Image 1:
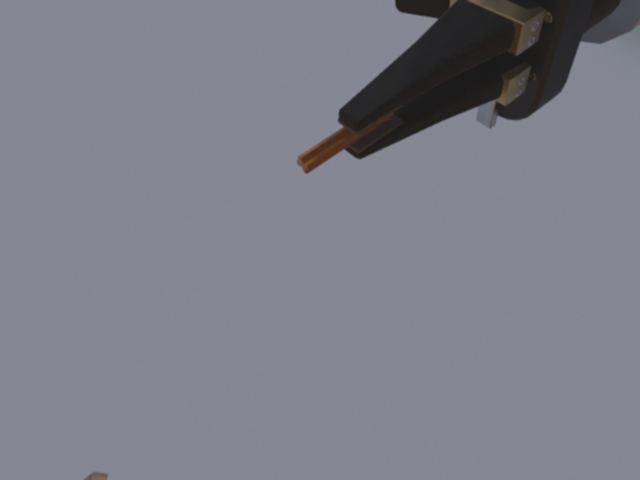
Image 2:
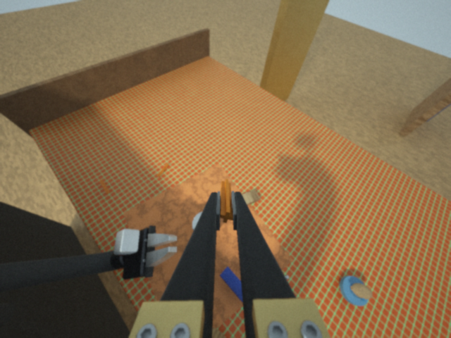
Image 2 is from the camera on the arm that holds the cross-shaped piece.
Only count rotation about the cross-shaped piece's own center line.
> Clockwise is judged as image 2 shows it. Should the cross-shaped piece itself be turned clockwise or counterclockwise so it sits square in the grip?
counterclockwise
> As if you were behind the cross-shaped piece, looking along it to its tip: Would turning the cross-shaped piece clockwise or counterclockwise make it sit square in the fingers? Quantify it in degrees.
counterclockwise, 17 deg
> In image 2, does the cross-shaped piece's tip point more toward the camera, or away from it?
away
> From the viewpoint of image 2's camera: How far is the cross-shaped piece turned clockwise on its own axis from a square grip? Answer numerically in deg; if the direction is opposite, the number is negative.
17
